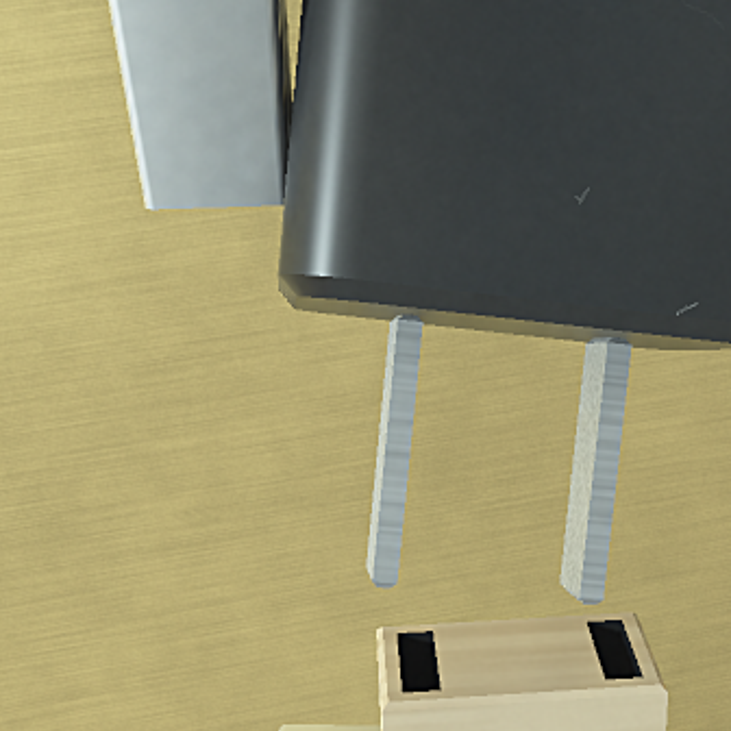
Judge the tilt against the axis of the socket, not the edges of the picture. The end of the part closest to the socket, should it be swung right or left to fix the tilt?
It should be swung right.

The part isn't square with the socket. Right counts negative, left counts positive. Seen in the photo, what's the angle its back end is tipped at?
-6°

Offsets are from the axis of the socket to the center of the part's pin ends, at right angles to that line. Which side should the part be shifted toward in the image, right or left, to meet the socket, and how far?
Right, 2.2 mm

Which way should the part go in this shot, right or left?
It should go right.

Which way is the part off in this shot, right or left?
It's off to the left.

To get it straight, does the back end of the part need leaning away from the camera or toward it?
Toward the camera

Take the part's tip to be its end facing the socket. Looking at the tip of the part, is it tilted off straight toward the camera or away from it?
Toward

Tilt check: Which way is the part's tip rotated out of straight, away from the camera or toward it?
The tip is rotated 21° toward the camera.
